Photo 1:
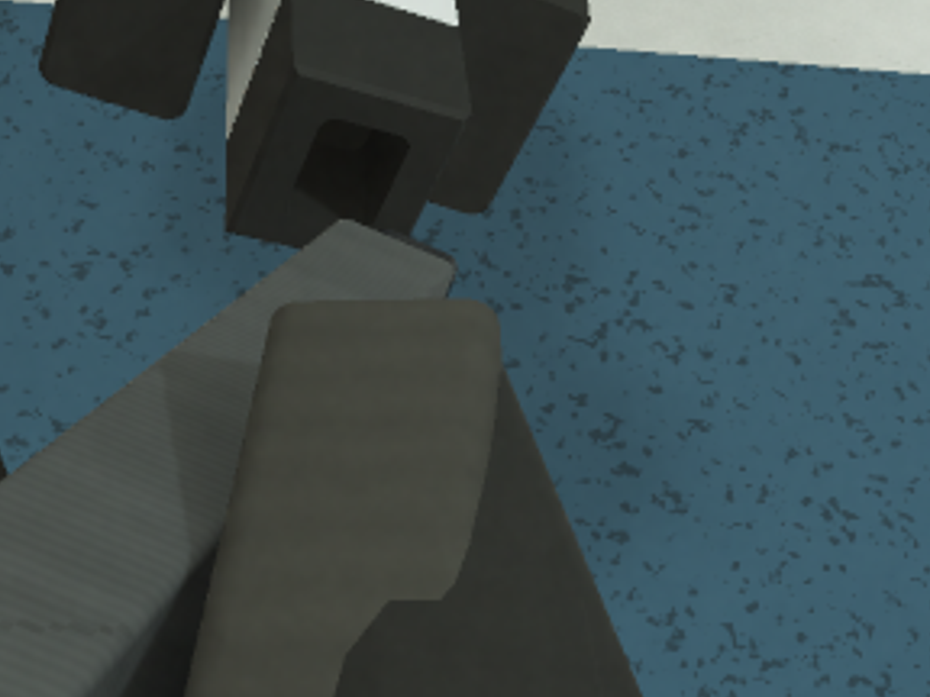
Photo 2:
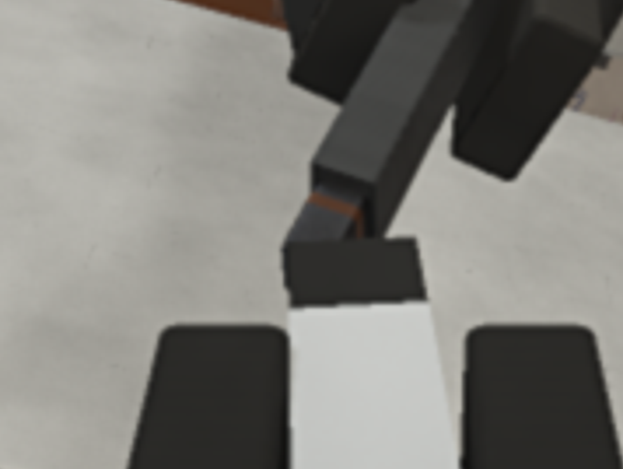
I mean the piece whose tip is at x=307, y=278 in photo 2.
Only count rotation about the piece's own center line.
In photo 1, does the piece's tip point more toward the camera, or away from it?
away

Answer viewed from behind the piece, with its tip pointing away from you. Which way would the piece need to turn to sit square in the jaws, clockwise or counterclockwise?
counterclockwise

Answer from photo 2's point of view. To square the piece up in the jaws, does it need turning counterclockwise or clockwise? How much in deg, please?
23° clockwise
